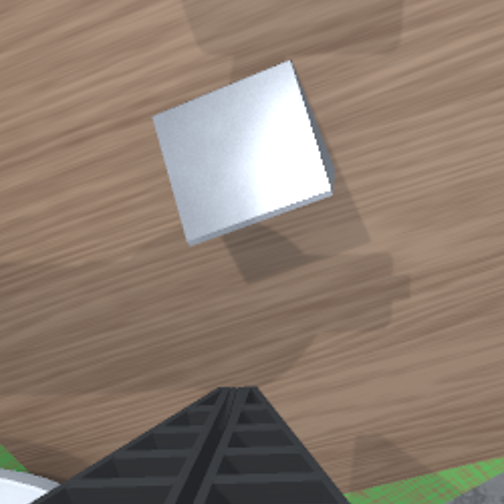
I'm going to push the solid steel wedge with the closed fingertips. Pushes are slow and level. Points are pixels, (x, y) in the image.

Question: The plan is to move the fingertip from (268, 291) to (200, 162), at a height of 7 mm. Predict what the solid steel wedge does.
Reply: It slides, and turns clockwise by about 25° (seen from above).
